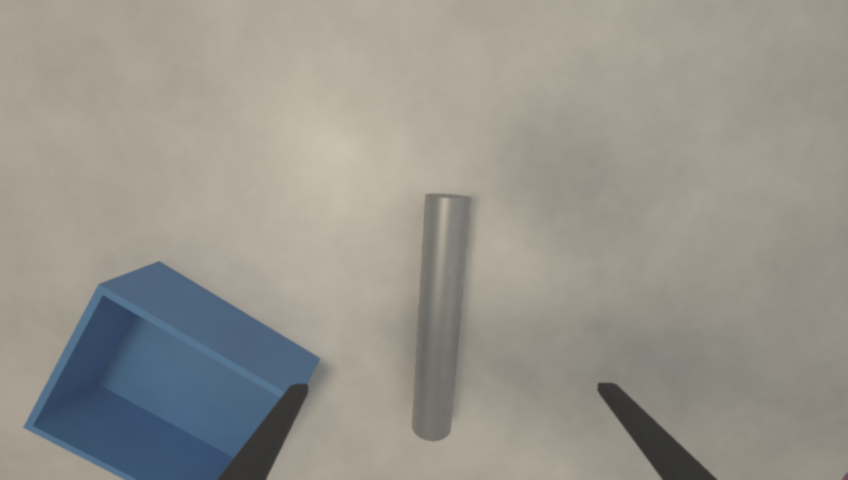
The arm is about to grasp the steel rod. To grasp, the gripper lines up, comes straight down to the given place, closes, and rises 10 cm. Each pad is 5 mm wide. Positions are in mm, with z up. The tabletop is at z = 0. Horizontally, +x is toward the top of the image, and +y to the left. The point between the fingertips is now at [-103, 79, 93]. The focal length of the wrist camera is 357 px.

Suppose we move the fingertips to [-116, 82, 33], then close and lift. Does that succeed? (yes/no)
no

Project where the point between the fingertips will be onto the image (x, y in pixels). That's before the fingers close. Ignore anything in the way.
[437, 337]

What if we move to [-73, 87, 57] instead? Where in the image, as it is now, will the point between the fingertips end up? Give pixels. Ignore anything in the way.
[428, 273]

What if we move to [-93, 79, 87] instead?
[452, 353]
